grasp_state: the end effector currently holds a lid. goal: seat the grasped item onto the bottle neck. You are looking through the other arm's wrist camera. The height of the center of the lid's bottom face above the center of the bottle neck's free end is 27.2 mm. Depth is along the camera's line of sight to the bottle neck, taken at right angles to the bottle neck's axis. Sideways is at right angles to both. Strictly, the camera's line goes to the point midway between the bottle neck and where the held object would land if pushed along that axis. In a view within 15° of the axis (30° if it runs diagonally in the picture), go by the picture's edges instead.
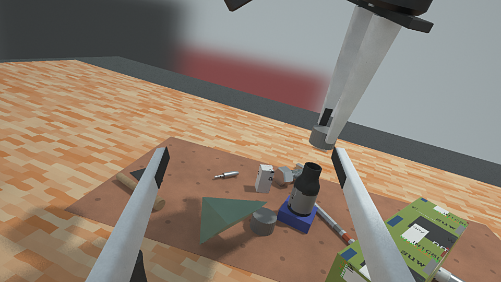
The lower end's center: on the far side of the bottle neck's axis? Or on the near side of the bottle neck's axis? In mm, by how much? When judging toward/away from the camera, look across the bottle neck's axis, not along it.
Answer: Unclear from this view: somewhere between 2.0 mm to the near side and 10.0 mm to the far side. I'd look again from closer, or from another side.
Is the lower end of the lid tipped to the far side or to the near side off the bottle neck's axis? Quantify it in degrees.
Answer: 0°
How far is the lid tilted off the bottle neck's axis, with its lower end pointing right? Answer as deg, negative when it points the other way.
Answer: 0
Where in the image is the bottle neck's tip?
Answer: (313, 166)
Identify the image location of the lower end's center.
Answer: (321, 144)
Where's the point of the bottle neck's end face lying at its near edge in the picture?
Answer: (312, 169)
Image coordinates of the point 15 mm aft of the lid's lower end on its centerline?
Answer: (325, 131)
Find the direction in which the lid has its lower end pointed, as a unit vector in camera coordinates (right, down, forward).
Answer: [-0.20, 0.90, 0.38]
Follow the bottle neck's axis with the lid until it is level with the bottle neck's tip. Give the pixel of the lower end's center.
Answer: (313, 166)
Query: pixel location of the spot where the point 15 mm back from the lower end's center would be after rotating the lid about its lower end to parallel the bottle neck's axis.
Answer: (325, 131)
